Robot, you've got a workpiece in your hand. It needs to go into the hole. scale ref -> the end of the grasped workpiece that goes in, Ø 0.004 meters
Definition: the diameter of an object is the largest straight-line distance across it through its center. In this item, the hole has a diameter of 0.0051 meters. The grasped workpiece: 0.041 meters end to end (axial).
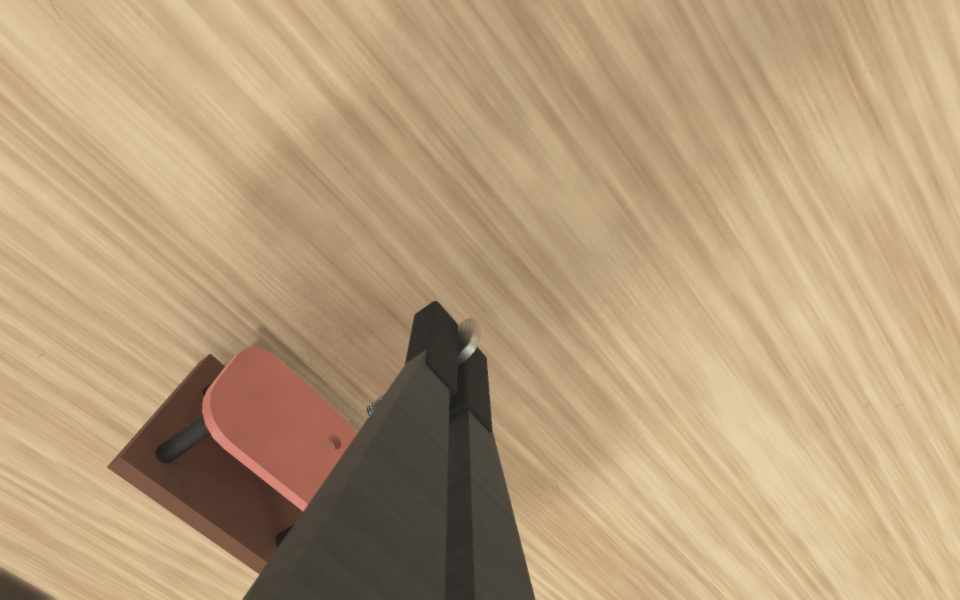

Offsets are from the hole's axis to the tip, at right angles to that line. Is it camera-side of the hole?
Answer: Yes.
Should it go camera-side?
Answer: No.
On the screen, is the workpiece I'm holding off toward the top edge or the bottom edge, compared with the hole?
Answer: top
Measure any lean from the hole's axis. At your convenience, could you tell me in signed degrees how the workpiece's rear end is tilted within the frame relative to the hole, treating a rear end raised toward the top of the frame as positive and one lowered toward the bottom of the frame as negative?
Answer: +4°
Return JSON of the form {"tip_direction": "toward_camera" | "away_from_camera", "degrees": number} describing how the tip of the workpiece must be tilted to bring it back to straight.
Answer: {"tip_direction": "toward_camera", "degrees": 5}
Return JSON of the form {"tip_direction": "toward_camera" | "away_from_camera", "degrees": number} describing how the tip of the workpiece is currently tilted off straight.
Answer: {"tip_direction": "away_from_camera", "degrees": 5}
